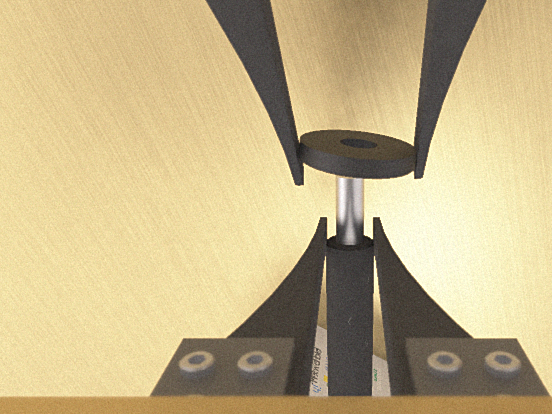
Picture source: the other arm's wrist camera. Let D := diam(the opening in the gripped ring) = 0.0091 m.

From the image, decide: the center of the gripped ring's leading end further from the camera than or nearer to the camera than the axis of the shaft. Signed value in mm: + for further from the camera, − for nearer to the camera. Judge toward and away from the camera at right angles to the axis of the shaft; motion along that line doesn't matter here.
-17
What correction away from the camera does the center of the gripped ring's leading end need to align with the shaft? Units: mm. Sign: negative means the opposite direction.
17
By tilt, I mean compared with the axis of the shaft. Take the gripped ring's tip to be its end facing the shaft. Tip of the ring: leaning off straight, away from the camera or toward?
Away
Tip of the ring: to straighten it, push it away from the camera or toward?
Toward
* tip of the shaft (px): [350, 175]
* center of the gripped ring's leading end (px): [356, 161]
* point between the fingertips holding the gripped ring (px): [358, 173]
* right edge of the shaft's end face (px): [364, 175]
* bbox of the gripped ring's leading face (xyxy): [298, 146, 414, 179]
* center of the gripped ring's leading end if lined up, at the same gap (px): [350, 150]
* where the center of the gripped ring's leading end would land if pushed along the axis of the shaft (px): [356, 190]
